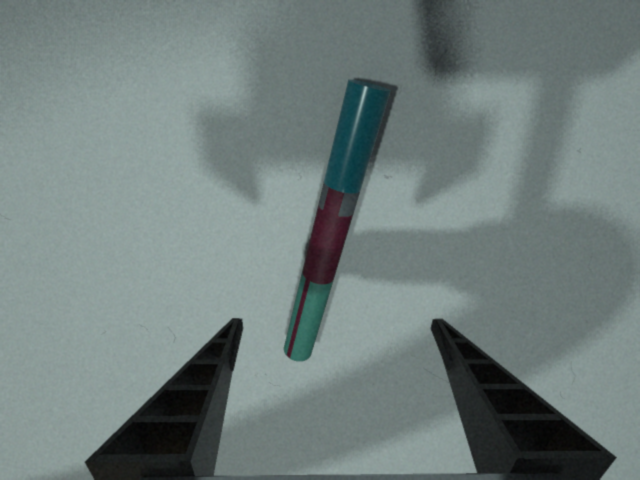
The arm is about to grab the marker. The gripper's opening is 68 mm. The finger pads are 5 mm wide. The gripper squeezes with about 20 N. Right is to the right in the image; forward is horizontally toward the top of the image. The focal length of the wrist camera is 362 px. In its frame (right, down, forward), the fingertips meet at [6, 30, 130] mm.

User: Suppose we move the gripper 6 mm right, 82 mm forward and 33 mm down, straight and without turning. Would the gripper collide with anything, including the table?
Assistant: No.

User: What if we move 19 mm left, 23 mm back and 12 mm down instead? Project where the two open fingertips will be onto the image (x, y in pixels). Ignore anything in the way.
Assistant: [206, 344] and [369, 344]

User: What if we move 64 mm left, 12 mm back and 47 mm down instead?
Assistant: [128, 275] and [269, 276]

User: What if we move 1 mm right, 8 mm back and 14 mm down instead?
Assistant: [252, 314] and [420, 314]
